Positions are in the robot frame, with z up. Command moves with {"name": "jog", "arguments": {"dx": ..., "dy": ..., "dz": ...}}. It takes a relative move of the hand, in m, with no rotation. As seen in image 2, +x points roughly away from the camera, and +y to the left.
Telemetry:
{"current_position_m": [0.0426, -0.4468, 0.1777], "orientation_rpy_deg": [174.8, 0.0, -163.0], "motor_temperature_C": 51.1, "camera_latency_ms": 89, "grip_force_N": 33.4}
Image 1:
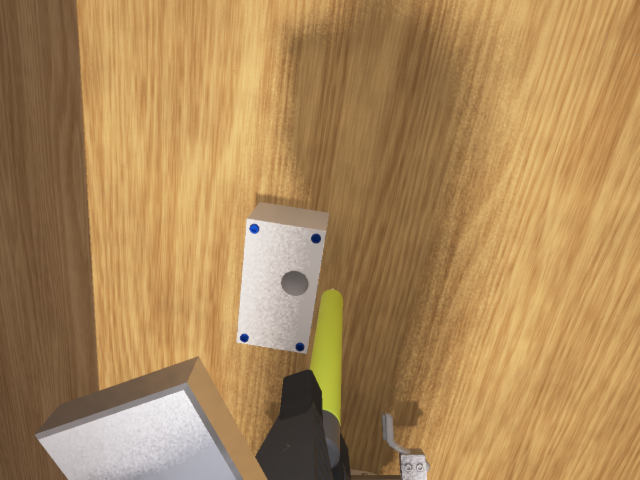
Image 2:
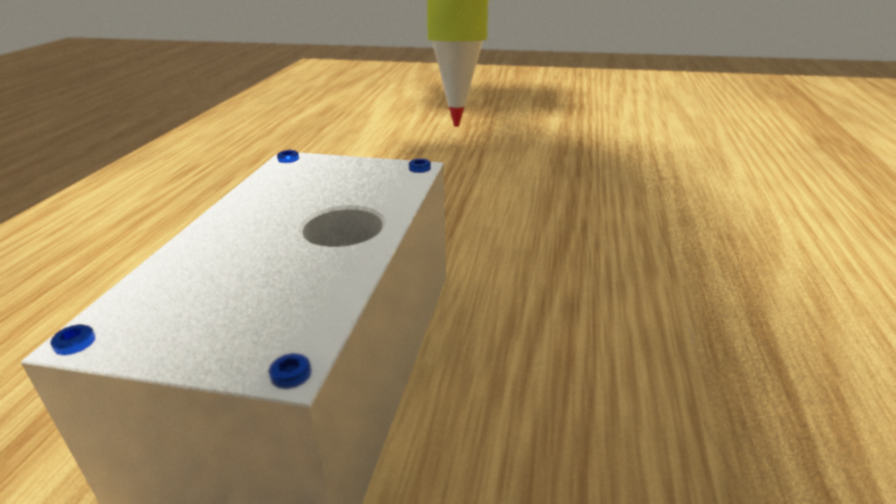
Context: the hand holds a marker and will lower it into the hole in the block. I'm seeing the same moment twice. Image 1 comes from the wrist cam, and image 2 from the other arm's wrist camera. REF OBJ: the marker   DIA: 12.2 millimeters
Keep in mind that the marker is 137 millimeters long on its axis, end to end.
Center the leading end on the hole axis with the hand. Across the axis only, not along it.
{"name": "jog", "arguments": {"dx": -0.0061, "dy": 0.0261, "dz": 0.0000}}
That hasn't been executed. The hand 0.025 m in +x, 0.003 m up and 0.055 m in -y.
{"name": "jog", "arguments": {"dx": 0.0250, "dy": -0.0550, "dz": 0.0030}}
